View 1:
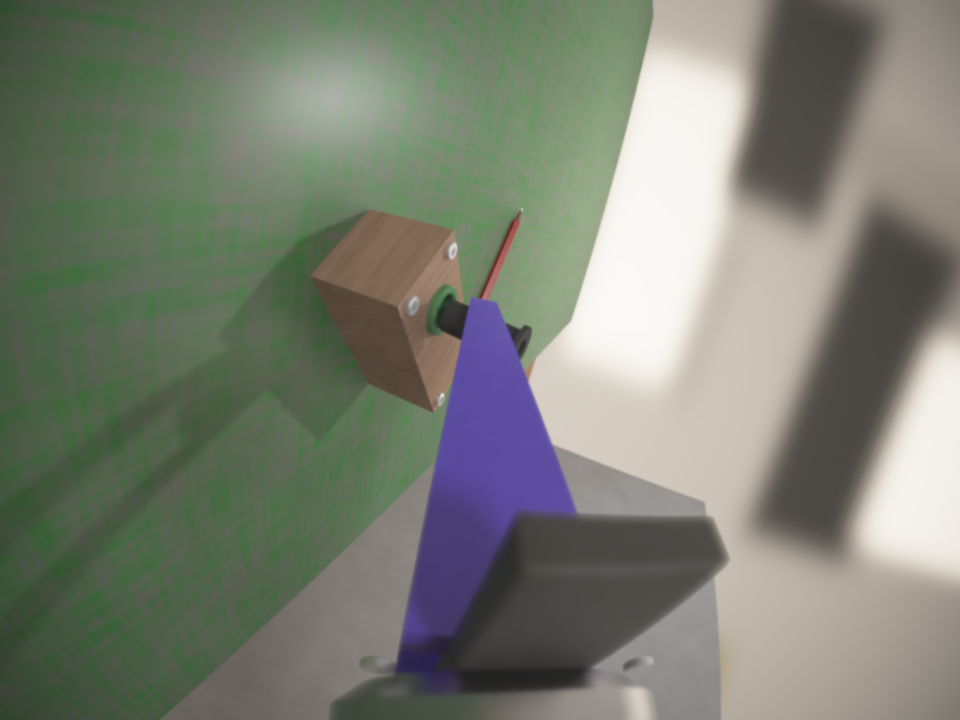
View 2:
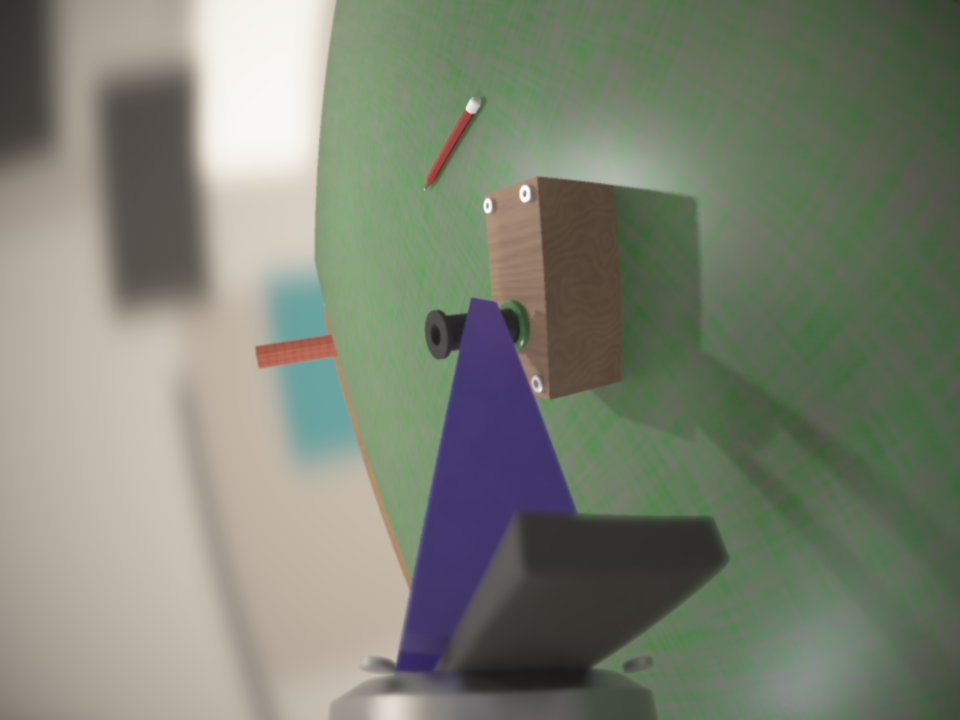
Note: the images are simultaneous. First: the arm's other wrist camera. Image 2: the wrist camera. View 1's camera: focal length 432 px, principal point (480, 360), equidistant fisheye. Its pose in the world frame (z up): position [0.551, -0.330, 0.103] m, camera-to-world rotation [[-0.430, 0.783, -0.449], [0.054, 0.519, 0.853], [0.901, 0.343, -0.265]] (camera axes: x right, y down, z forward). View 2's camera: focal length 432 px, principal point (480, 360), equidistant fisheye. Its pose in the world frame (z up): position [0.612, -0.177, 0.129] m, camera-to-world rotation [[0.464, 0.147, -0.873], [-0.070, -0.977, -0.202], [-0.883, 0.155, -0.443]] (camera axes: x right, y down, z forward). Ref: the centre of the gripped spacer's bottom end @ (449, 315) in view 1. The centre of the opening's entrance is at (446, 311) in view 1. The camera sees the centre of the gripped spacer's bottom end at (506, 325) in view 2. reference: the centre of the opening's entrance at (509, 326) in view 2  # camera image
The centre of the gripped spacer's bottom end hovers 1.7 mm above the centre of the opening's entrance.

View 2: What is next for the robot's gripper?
Tilt the gripped spacer's back end 5 deg further from the camera, pivoting on its tip. Shift the gripped spacer 1.0 mm further from the camera. Then push it straight in.
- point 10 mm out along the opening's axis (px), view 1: (469, 319)
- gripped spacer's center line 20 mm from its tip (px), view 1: (494, 336)
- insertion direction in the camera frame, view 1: [-0.90, -0.34, 0.27]
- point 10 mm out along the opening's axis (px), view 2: (486, 329)
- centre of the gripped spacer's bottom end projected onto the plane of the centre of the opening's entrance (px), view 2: (510, 325)
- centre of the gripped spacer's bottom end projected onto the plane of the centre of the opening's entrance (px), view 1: (445, 314)

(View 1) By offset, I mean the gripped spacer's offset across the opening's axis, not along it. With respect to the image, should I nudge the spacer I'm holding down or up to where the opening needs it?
up

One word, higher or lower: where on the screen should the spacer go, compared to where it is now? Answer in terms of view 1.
higher

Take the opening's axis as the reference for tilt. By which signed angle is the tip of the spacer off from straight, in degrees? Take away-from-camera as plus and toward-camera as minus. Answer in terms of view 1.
+2°

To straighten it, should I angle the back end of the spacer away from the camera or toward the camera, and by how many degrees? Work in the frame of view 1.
Away from the camera, 2 degrees
